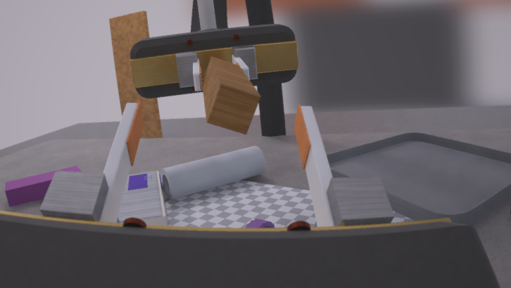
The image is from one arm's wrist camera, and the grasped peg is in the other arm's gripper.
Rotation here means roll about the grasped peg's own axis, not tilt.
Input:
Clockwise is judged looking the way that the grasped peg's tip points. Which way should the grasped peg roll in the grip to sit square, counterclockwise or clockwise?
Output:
clockwise
